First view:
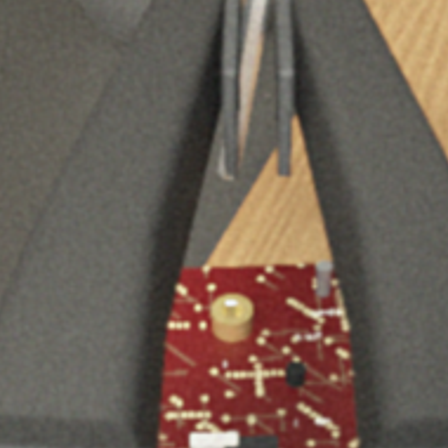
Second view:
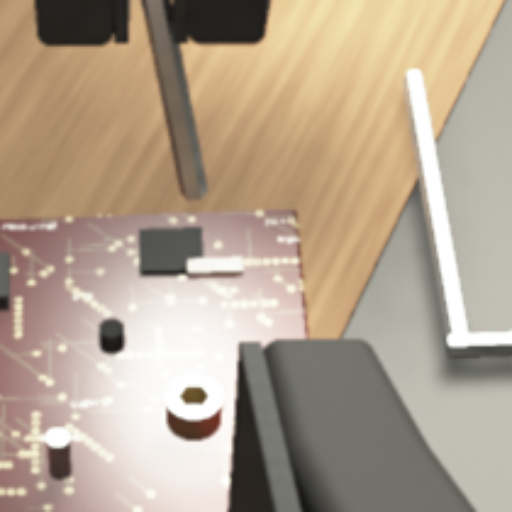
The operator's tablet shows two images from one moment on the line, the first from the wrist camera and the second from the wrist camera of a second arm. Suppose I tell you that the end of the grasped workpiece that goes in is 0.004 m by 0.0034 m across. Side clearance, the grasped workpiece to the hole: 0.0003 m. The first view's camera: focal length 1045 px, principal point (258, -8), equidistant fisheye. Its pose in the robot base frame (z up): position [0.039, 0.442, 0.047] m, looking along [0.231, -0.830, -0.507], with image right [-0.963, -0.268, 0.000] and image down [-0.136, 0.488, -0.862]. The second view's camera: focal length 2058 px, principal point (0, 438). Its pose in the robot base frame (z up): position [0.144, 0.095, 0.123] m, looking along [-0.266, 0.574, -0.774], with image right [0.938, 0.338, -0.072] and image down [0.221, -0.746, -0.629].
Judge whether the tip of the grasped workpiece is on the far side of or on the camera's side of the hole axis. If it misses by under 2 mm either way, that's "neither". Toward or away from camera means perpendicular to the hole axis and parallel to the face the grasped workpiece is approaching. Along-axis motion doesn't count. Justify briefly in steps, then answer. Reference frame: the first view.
The first view: tip at (228, 173), hole at (232, 309)
The second view: tip at (194, 193), hole at (194, 396)
Let g be the gap along the axis, d the offset away from the first view's camera, and s the offset to the right in the first view
s ≈ -0.1 mm
In the first view it looks 26.0 mm out along the axis: 0.67 g + 0.74 d = 26.0
In the second view it looks 28.7 mm out along the axis: 0.64 g - 0.76 d - 0.02 s = 28.7
Solving: g = 41.7 mm, d = -2.6 mm
Answer: camera's side

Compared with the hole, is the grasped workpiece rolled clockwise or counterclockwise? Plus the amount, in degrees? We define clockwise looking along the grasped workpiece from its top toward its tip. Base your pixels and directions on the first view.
Unclear from this view: somewhere between 11° clockwise and 18° counterclockwise. I'd look again from closer, or from another side.
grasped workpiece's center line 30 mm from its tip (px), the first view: (250, 45)
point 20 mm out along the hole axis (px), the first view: (230, 244)
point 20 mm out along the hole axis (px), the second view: (194, 309)
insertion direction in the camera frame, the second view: [0.07, 0.63, 0.77]
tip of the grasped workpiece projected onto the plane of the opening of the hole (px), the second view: (194, 383)
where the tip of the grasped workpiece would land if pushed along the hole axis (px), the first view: (231, 317)

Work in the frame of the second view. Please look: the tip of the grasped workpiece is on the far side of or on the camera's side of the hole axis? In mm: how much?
far side, 2.5 mm

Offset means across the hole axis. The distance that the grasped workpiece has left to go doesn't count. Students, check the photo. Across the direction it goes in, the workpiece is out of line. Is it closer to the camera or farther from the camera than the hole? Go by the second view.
Farther
